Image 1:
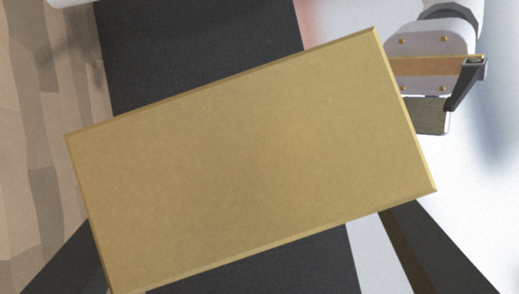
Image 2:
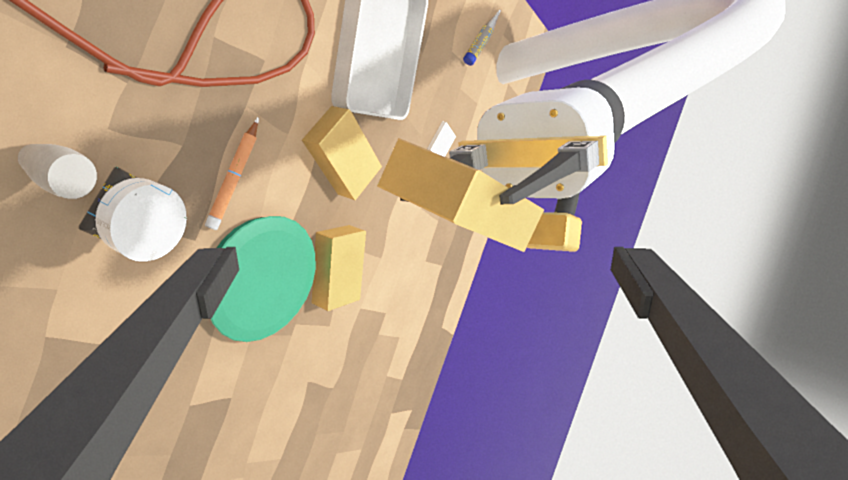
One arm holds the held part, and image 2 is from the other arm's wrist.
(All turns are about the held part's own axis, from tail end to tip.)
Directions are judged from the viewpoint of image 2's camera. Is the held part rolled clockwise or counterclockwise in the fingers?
clockwise
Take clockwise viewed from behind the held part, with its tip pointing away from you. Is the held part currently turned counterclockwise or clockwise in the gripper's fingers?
counterclockwise
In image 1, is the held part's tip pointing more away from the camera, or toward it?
away
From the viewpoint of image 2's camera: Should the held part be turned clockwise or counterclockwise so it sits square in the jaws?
counterclockwise
